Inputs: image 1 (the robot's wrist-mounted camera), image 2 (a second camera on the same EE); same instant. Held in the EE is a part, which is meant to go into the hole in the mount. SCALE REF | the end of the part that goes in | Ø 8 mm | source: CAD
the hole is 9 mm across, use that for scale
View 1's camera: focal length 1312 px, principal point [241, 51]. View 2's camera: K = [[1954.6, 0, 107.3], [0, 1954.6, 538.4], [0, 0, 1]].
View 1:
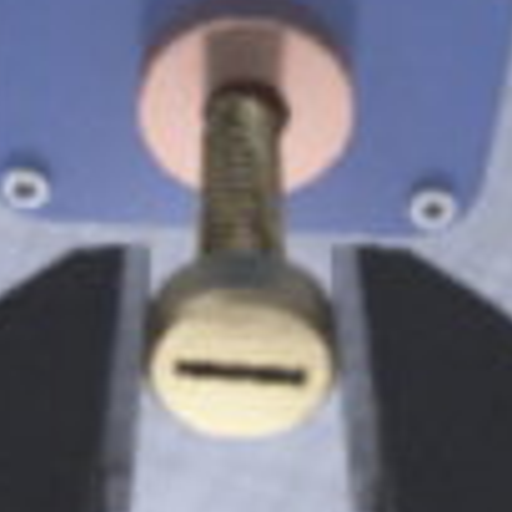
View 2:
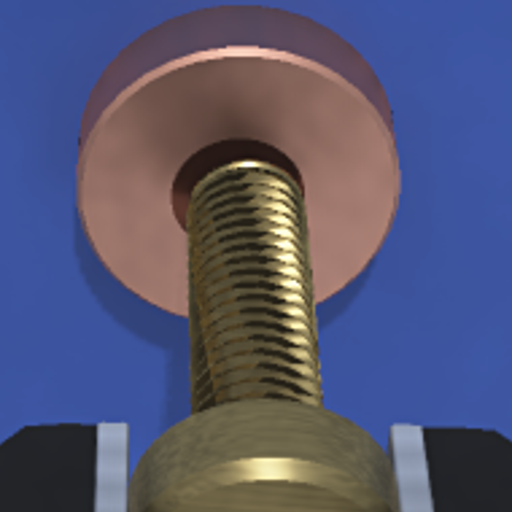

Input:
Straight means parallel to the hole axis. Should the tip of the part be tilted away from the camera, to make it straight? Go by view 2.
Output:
Yes
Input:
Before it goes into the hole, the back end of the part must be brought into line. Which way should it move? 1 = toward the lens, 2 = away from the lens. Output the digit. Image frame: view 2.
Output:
1
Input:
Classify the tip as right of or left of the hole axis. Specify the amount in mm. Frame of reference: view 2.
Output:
Right, 0.5 mm
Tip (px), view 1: [241, 128]
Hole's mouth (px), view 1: [245, 115]
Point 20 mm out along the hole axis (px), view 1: [248, 249]
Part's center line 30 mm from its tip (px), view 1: [241, 340]
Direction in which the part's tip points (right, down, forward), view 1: [0.00, -0.50, 0.86]
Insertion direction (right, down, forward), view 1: [-0.01, -0.54, 0.84]
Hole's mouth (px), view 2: [237, 196]
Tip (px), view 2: [246, 206]
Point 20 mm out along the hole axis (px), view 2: [245, 380]
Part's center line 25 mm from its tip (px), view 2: [259, 463]
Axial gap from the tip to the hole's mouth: 1.8 mm
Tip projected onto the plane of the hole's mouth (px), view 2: [245, 192]
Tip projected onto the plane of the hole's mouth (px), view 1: [240, 118]
